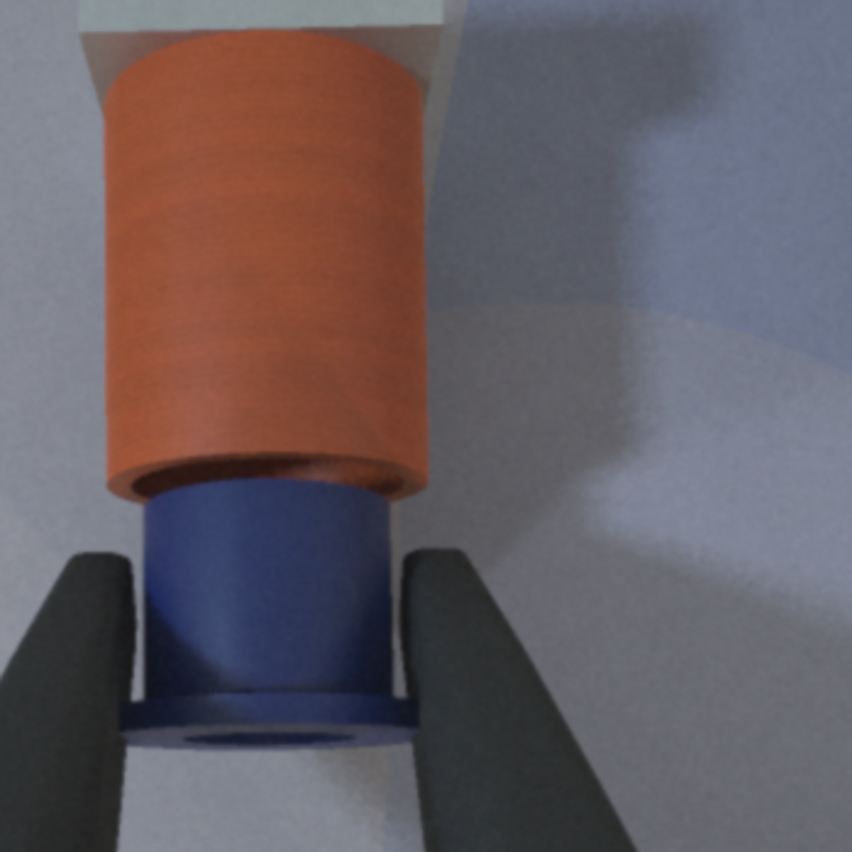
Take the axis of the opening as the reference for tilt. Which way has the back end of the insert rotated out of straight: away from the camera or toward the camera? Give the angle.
Toward the camera, 4°
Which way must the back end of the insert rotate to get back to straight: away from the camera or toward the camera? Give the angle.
Away from the camera, 4°
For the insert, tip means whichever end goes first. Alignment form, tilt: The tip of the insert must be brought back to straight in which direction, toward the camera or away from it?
The tip must be brought back 4° toward the camera.
